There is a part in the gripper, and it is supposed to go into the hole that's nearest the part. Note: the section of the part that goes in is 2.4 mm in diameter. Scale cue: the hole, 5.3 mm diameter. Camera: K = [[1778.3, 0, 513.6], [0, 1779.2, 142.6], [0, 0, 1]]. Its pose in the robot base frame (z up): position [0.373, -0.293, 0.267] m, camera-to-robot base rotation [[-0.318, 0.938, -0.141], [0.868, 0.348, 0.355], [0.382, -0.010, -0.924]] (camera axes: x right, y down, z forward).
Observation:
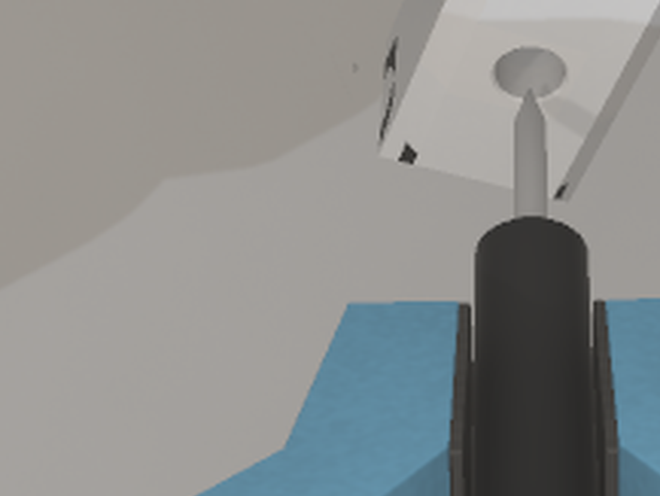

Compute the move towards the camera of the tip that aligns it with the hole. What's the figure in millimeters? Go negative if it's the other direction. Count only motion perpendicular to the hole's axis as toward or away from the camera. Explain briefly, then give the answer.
Tip at [529, 90], hole at [530, 75]
Gap along the axis ≈ 0.2 mm
Pushed straight in, it lands at [529, 89]
Its miss has a component of 13.3 px farther from the camera
Scale that way ≈ 9.65 px/mm
Offset = 13.3 / 9.65 = 1.4 mm
Answer: +1.4
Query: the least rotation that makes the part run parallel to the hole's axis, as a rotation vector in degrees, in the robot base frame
[0, 0, 0]
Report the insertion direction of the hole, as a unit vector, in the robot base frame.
[-0.76, 0.00, -0.64]
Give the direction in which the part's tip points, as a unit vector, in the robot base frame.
[-0.76, 0.00, -0.65]
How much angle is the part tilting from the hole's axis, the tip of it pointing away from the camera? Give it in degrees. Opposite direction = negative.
0
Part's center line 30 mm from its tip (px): [533, 414]
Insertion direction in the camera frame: [0.00, -0.71, 0.70]
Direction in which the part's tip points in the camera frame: [0.00, -0.71, 0.71]
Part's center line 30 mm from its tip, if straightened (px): [533, 414]
